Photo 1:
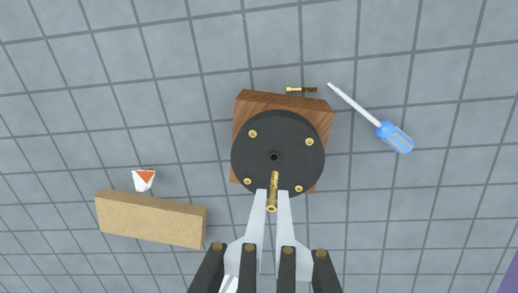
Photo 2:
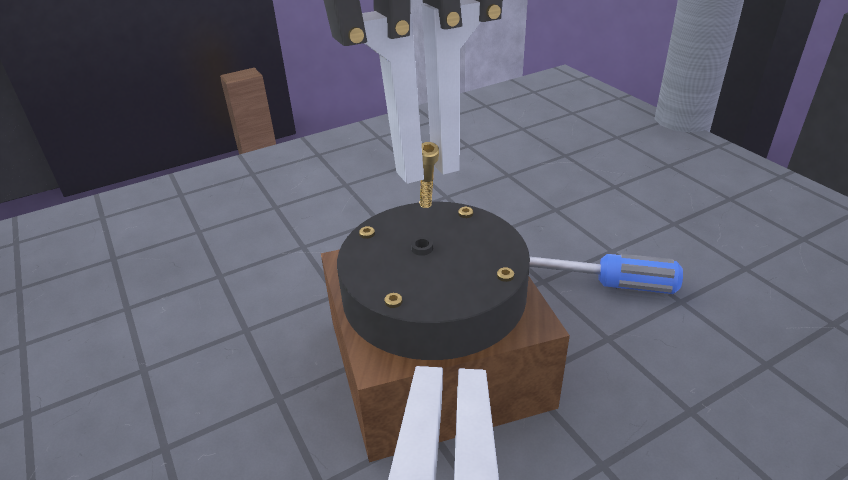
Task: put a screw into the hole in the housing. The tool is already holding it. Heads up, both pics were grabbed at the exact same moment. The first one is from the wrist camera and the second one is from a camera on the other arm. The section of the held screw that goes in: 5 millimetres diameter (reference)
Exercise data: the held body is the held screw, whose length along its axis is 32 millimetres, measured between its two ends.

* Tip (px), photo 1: (275, 172)
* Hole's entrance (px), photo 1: (273, 157)
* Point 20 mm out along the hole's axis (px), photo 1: (273, 169)
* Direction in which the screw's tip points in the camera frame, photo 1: [0.12, -0.65, 0.75]
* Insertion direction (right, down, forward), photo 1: [0.07, -0.41, 0.91]
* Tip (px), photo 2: (425, 203)
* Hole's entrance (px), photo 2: (421, 243)
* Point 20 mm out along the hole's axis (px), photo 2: (420, 204)
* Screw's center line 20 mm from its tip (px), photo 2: (427, 170)
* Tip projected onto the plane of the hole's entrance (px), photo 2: (427, 244)
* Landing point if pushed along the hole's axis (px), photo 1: (275, 159)

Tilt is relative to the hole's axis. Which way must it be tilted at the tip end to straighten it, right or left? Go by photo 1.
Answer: left

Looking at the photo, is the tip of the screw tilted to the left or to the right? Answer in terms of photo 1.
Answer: To the right.

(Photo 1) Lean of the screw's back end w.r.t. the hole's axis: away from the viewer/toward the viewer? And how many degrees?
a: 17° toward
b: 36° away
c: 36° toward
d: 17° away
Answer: d

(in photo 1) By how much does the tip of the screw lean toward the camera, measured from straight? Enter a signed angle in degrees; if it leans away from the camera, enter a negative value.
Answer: 17°
